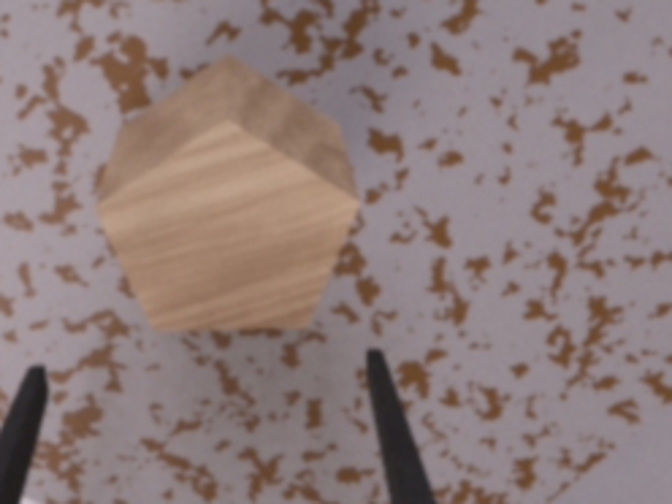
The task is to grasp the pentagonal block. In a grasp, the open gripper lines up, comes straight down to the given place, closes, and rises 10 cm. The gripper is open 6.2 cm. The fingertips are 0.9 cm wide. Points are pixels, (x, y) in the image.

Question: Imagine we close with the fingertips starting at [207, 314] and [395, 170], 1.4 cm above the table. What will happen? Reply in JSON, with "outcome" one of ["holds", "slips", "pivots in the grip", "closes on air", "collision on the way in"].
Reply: {"outcome": "slips"}
